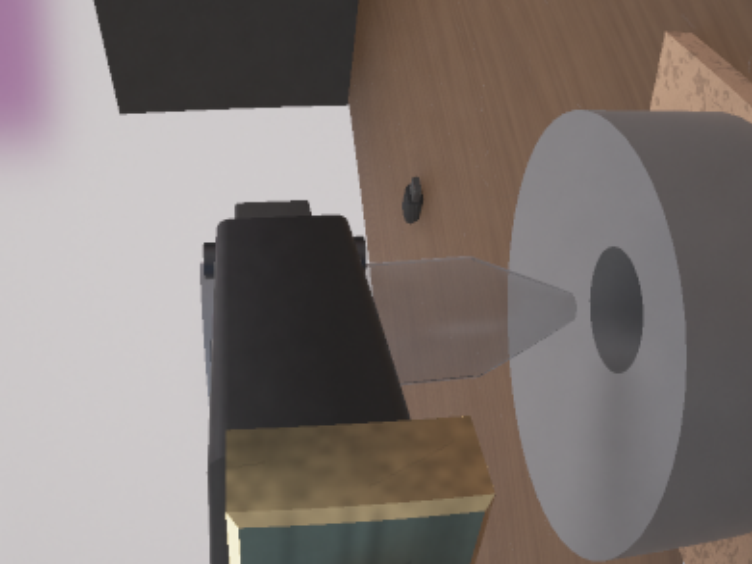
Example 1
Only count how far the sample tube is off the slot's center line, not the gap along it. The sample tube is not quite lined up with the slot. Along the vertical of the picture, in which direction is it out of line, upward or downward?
Upward
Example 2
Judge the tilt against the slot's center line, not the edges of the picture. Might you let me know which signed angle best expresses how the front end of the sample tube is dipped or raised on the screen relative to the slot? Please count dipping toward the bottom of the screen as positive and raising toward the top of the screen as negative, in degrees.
-2°
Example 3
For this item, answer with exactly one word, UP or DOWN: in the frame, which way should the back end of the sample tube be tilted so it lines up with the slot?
UP
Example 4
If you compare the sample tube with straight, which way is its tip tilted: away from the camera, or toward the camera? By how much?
Away from the camera, 3 degrees
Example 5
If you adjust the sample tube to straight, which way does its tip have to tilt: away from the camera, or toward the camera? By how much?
Toward the camera, 3 degrees
